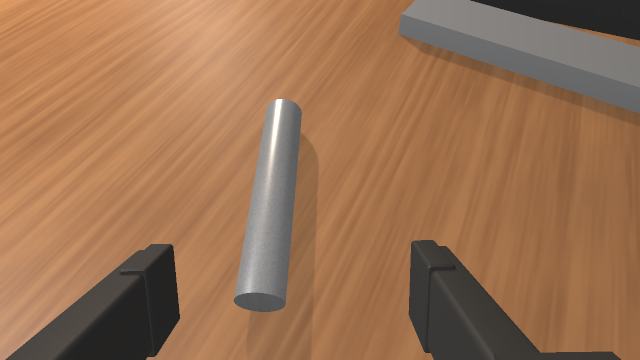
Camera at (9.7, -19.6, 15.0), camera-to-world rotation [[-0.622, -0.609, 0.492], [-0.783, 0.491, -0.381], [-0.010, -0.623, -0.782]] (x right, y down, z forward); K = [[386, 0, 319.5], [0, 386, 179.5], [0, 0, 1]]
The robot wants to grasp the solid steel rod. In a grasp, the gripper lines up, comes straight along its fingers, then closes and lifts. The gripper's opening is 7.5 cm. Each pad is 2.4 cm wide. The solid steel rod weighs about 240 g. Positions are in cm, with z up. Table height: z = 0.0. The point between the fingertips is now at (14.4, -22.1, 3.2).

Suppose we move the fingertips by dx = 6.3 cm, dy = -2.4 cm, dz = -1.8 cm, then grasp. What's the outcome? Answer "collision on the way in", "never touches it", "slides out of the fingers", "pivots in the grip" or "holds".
holds

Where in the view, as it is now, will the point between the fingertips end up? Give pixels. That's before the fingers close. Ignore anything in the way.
(258, 165)
